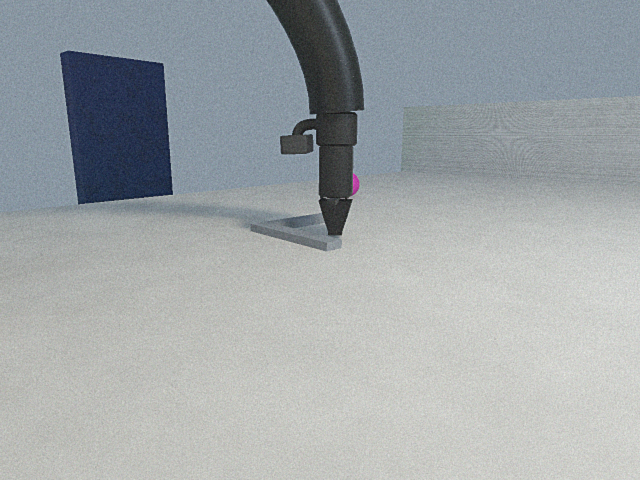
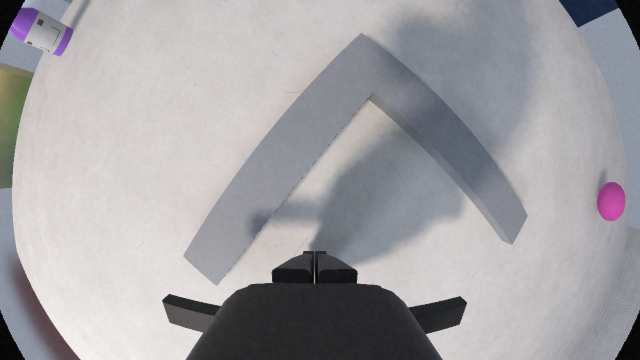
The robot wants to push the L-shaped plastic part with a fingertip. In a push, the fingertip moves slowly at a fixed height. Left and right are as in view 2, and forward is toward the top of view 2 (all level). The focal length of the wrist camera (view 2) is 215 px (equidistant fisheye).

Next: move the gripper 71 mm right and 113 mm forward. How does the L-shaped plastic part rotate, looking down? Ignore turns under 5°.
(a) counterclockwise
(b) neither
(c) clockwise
b

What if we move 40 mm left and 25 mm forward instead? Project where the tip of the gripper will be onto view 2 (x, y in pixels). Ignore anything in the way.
(237, 218)

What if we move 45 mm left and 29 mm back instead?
(239, 305)
